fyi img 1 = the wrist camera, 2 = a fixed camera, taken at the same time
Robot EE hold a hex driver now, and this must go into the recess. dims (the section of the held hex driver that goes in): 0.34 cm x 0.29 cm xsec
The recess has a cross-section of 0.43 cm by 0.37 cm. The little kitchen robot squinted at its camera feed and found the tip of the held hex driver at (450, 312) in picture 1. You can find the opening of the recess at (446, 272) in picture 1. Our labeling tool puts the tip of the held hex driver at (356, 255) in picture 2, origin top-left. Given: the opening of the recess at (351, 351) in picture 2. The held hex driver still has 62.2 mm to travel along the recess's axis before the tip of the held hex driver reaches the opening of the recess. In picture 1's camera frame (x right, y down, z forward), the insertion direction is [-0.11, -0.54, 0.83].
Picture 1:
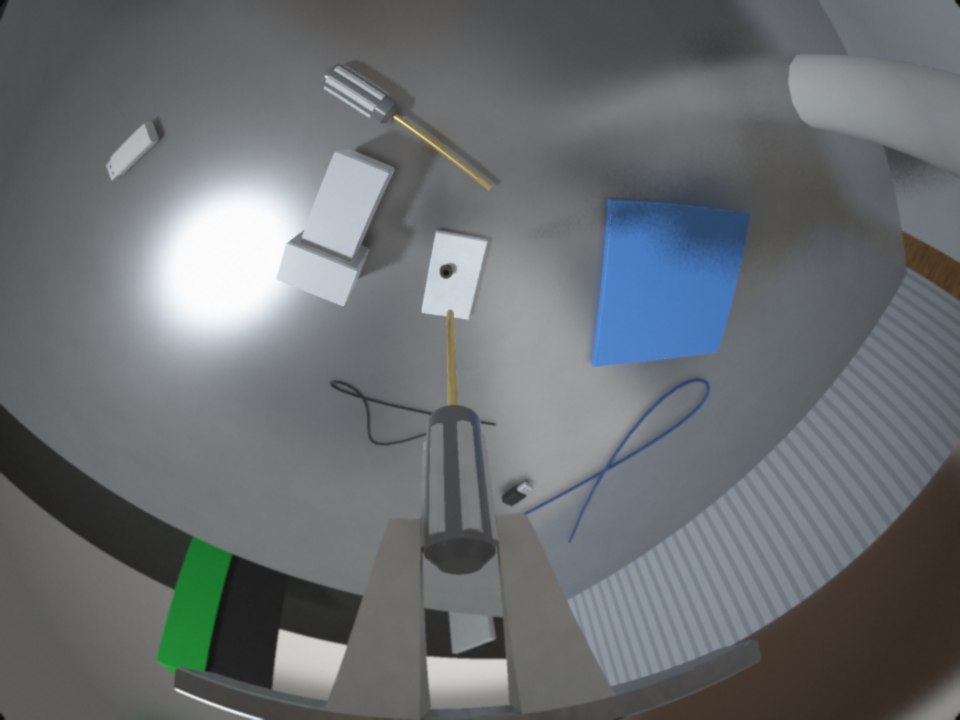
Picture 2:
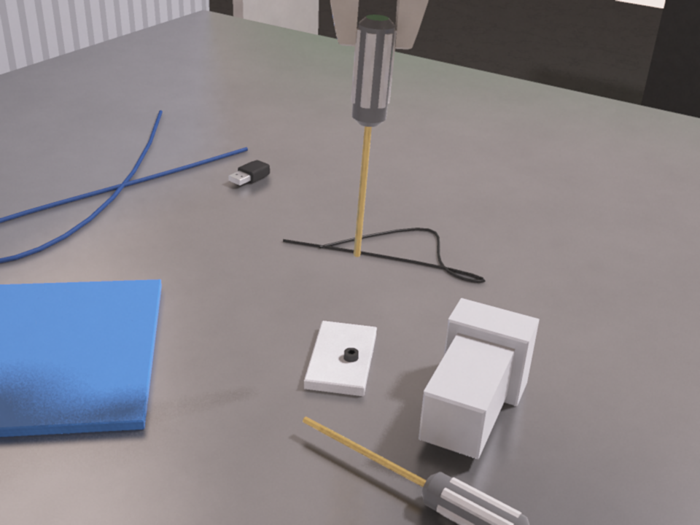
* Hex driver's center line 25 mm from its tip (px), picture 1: (451, 340)
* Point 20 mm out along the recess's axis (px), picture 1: (447, 284)
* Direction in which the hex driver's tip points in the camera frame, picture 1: [-0.08, -0.56, 0.82]
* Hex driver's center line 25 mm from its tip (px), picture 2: (360, 211)
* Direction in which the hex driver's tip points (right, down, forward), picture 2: [-0.07, 0.86, 0.50]
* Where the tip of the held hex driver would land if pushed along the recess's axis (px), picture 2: (351, 354)
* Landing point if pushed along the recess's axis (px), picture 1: (446, 268)

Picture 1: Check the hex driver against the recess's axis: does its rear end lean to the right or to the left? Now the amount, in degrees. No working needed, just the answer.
2° left

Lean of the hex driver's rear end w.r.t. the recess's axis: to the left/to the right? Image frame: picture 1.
Left

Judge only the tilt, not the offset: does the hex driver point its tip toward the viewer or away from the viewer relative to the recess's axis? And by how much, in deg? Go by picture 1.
1° toward

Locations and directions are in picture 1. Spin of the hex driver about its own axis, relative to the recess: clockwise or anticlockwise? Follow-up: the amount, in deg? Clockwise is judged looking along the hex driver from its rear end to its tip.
Can't tell exactly from this view: somewhere between 11° clockwise and 35° anticlockwise. A closer look or another angle would help.

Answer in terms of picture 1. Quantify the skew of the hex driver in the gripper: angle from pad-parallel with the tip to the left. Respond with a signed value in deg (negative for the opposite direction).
0

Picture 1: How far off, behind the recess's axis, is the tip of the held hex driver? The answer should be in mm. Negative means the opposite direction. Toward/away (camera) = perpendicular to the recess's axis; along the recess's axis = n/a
-2.6

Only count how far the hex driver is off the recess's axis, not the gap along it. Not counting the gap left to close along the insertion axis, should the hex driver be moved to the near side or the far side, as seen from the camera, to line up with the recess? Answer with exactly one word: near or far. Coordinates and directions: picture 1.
far
